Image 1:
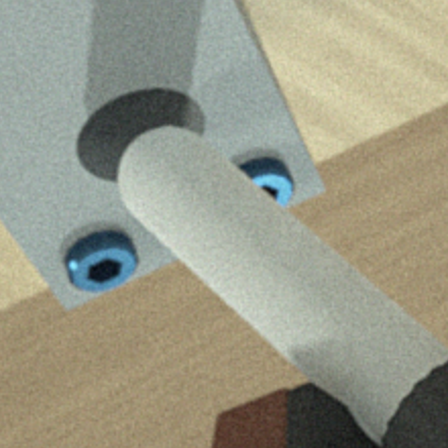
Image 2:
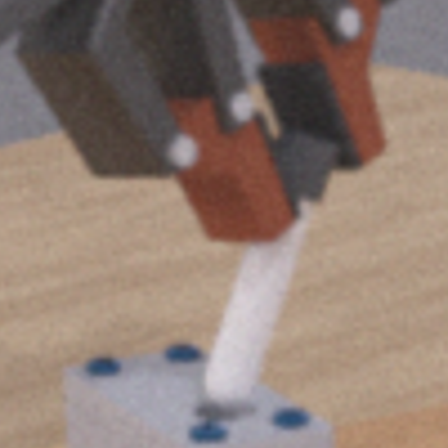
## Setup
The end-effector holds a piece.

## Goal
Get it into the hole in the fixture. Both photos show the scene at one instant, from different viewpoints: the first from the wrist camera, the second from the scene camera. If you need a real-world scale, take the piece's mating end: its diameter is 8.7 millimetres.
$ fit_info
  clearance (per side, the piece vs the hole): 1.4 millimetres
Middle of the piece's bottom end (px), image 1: (141, 152)
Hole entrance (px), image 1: (141, 136)
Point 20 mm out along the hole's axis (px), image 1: (202, 311)
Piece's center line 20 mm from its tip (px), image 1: (283, 279)
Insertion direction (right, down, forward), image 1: [-0.35, -0.65, 0.68]
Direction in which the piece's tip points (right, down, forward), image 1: [-0.66, -0.46, 0.59]
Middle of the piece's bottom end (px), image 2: (222, 404)
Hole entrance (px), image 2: (224, 411)
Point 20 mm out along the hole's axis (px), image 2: (221, 299)
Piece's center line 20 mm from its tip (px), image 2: (258, 295)
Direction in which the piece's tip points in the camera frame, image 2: [-0.31, 0.93, 0.20]
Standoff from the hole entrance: 1.4 mm
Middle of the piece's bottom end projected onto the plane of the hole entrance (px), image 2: (222, 412)
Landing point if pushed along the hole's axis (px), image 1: (137, 141)
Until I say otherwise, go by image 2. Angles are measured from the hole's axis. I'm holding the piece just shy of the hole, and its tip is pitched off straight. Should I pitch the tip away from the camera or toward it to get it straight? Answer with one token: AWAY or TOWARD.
AWAY
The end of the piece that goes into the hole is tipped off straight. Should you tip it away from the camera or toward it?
away
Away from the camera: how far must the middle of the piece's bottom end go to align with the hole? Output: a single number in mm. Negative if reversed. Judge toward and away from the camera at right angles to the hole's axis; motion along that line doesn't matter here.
0.5
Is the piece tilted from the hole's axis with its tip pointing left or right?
Left
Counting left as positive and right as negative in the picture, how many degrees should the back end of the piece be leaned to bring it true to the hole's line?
20°
